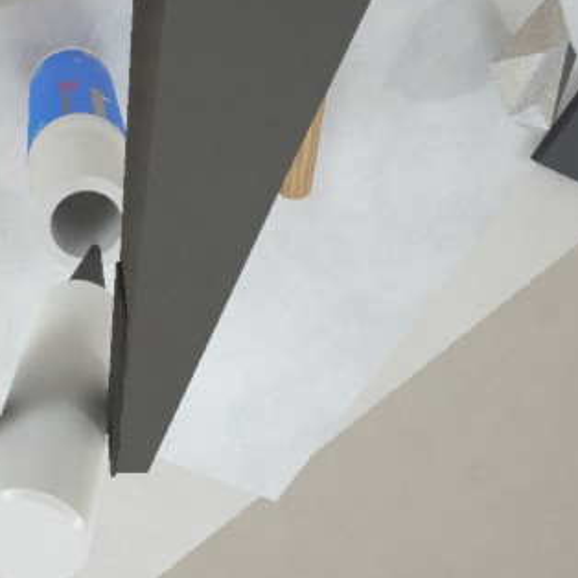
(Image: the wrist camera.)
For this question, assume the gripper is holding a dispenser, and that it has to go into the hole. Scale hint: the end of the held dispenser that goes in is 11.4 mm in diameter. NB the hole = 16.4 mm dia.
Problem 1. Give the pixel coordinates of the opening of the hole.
(86, 225)
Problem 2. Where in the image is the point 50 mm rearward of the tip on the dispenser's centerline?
(67, 367)
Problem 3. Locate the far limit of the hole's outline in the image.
(90, 258)
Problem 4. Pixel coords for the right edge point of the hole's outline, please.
(122, 220)
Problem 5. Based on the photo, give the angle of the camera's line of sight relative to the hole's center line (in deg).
23°
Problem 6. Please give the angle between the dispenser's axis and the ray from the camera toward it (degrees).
24°
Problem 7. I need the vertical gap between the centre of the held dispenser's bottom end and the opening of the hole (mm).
9 mm
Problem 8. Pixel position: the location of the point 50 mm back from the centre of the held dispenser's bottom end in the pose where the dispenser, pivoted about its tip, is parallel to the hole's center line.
(110, 369)
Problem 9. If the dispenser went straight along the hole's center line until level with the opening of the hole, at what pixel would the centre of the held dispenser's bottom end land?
(93, 232)
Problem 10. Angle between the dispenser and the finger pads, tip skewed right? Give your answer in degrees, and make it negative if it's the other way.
9
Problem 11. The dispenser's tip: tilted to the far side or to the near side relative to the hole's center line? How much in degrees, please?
far side, 1°
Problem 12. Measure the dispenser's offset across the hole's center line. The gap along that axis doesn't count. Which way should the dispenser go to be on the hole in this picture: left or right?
left
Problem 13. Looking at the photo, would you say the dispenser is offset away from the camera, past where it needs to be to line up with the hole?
Yes
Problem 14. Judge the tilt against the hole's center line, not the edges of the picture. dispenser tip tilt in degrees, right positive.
8
